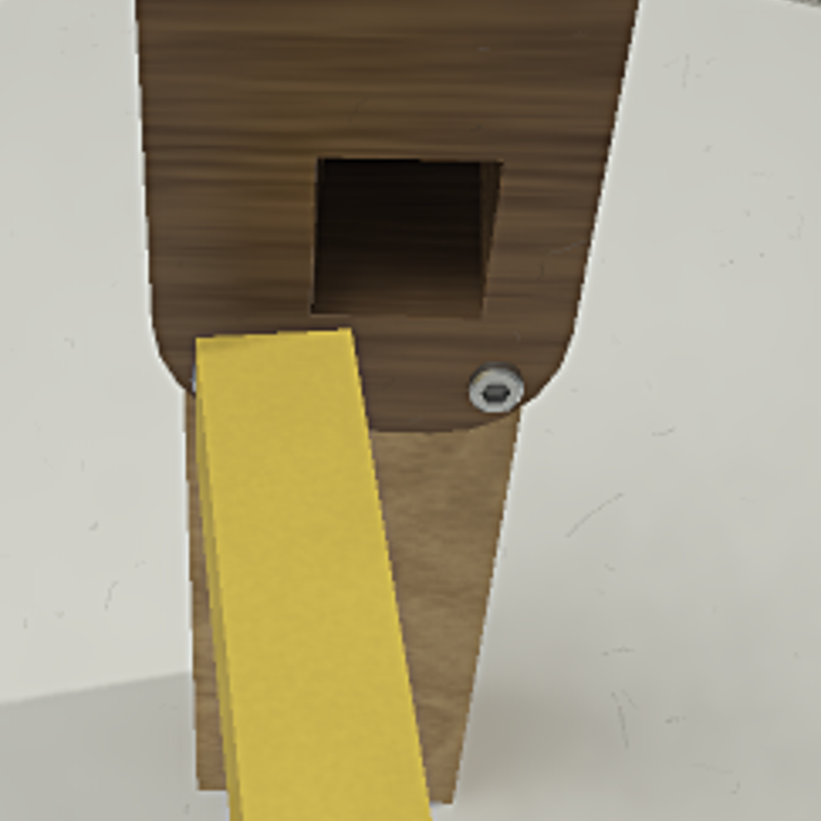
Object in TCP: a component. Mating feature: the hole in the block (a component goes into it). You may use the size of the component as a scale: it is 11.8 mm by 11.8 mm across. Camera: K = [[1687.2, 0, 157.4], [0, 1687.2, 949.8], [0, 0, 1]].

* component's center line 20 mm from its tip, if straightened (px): (252, 577)
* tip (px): (270, 394)
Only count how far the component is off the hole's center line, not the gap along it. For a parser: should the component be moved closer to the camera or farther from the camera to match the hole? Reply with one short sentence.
It should be moved closer to the camera.
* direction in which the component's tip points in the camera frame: [-0.06, -0.87, 0.50]
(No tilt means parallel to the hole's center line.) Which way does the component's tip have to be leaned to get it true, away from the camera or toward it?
Away
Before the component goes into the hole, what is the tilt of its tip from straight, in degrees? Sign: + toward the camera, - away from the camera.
+3°
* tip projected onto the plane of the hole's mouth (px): (276, 333)
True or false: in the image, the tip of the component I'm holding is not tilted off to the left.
False
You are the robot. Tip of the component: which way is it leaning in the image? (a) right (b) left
b
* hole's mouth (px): (402, 242)
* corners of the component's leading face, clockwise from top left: (195, 338), (351, 329), (339, 446), (196, 454)
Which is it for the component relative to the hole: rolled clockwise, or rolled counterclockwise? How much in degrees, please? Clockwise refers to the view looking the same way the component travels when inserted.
1 deg clockwise
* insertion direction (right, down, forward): [0.10, -0.84, 0.53]
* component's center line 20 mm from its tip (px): (294, 586)
